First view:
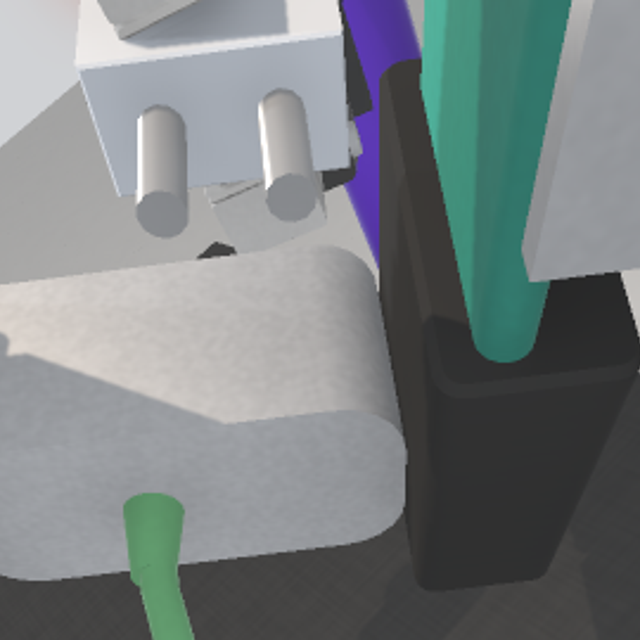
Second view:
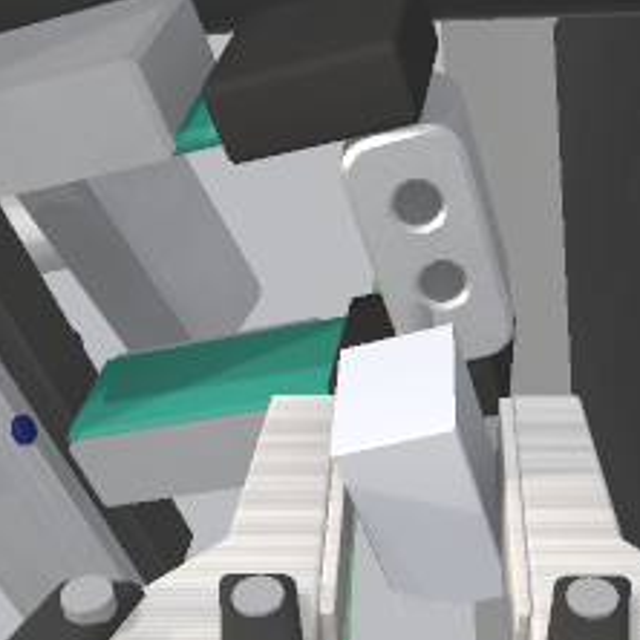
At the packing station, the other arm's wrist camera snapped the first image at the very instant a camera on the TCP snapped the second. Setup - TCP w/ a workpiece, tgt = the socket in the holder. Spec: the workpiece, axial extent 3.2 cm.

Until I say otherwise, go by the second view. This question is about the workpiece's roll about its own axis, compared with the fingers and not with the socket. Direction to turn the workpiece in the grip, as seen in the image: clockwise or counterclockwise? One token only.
clockwise
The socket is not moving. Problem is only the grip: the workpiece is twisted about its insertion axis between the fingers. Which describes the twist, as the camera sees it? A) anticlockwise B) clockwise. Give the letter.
A
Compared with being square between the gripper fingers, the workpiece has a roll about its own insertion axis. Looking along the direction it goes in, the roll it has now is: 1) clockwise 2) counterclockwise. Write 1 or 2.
2
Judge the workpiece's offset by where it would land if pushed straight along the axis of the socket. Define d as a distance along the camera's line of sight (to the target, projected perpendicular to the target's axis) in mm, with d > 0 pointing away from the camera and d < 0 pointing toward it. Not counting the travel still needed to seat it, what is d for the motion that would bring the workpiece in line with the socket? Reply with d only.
-7.8
